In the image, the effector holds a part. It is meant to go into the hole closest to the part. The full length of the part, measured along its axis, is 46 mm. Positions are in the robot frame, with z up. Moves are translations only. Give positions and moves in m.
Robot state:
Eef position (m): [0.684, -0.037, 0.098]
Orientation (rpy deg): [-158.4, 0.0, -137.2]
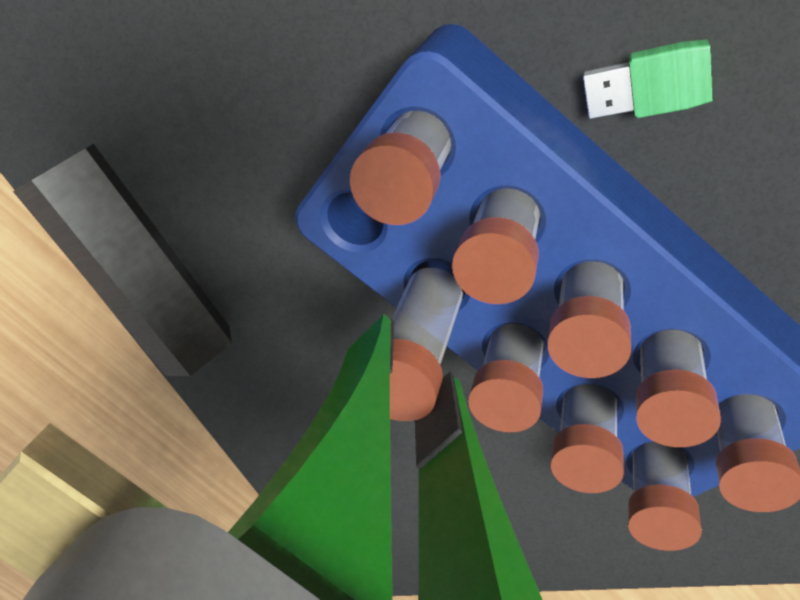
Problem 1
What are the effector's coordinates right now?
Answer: [0.684, -0.037, 0.098]
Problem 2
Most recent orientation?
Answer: [-158.4, 0.0, -137.2]
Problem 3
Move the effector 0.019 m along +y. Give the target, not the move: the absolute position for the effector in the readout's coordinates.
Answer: [0.684, -0.018, 0.098]
